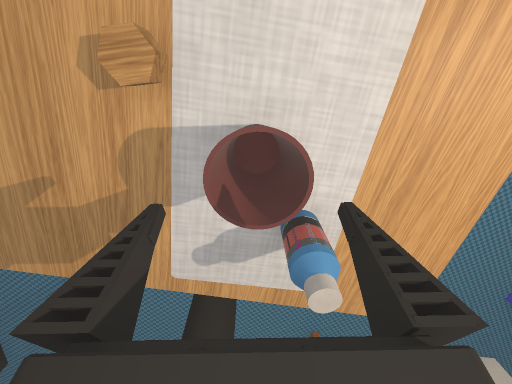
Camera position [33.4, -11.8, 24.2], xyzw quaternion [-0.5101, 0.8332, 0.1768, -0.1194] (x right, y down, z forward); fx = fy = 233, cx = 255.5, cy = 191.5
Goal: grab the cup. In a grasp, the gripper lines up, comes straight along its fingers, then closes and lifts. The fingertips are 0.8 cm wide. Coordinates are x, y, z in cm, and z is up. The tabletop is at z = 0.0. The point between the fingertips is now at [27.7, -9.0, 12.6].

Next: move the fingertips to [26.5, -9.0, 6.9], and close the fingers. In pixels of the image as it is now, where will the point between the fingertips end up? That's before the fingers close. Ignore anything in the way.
[259, 186]

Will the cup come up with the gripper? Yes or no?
Yes
